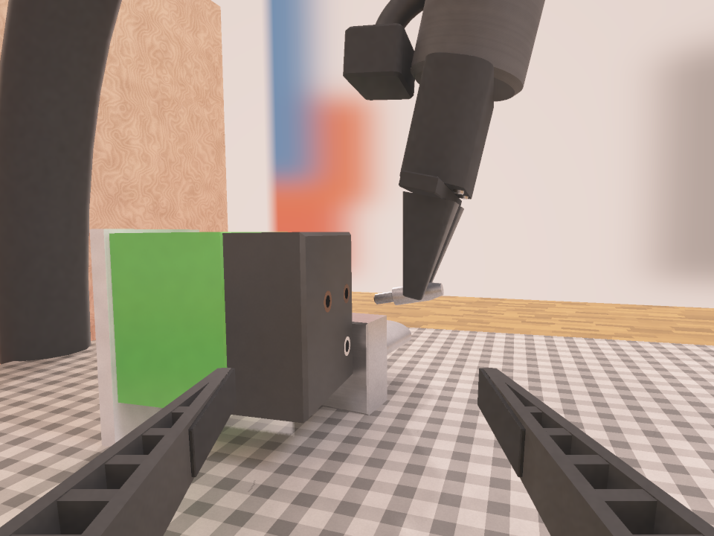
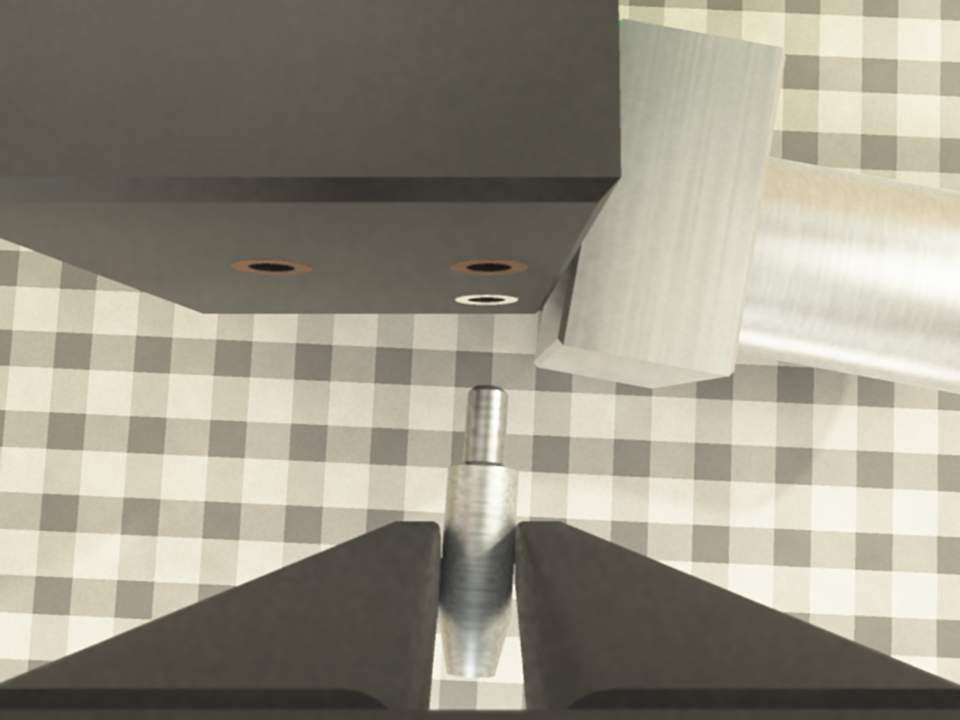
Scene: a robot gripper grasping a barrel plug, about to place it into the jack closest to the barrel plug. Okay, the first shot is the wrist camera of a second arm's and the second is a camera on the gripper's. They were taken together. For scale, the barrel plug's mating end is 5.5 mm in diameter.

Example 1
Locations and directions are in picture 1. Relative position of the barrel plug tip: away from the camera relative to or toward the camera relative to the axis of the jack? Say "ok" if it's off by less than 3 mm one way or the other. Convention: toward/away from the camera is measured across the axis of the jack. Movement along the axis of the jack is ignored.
ok
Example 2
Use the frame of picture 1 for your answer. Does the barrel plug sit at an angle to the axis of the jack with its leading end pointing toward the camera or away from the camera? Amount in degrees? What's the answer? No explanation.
5° away
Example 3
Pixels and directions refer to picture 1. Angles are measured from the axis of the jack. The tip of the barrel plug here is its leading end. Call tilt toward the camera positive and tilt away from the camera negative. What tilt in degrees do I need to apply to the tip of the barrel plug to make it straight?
+5°
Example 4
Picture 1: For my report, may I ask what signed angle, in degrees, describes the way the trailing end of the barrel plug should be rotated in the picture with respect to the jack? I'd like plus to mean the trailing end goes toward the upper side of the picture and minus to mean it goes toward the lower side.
-10°
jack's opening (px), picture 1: (346, 293)
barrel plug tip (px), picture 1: (375, 299)
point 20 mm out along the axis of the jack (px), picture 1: (382, 294)
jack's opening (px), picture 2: (489, 267)
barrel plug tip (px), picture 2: (488, 388)
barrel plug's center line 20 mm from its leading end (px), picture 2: (478, 540)
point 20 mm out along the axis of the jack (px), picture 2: (489, 418)
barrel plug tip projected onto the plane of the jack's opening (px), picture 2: (488, 271)
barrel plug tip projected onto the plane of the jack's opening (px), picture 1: (346, 298)
